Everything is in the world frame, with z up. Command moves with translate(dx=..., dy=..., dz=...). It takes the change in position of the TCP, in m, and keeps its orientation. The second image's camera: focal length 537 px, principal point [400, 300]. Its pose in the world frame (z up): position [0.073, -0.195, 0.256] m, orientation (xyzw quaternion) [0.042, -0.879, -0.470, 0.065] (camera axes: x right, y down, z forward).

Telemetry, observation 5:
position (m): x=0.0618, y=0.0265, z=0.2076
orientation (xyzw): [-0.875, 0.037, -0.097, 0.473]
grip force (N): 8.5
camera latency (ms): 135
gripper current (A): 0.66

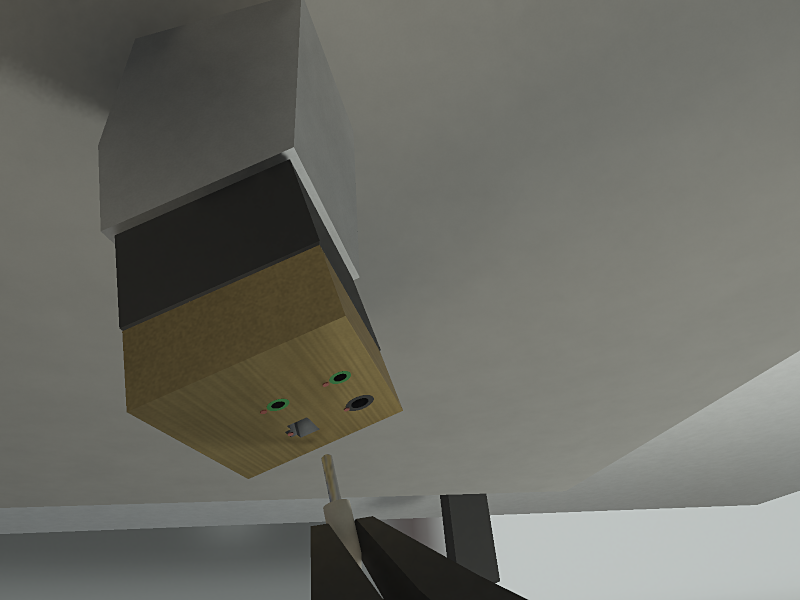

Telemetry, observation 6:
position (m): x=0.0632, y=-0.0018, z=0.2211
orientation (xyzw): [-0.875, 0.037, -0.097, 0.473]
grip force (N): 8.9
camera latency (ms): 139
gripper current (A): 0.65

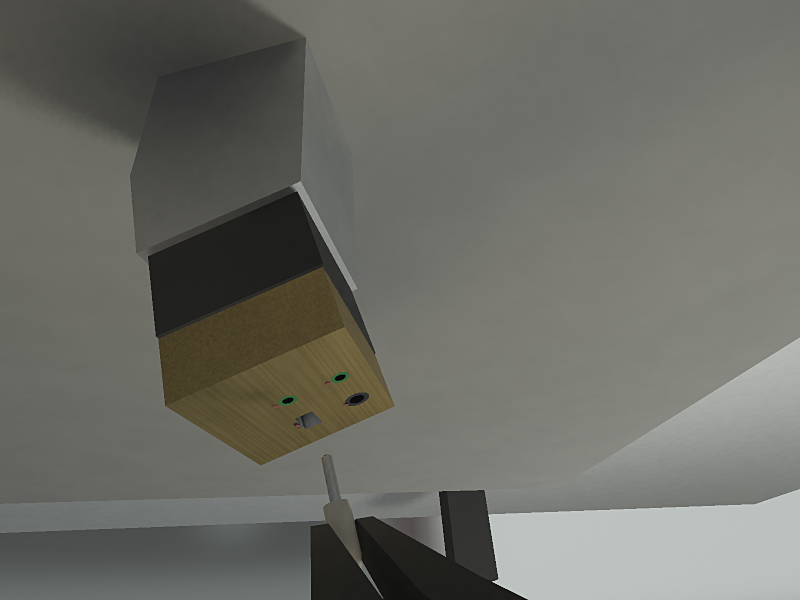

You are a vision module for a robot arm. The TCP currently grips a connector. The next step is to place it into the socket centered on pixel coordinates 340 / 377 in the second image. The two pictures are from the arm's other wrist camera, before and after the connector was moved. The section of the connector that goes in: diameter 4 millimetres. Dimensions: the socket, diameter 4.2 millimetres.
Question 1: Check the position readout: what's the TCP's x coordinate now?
0.0632 m
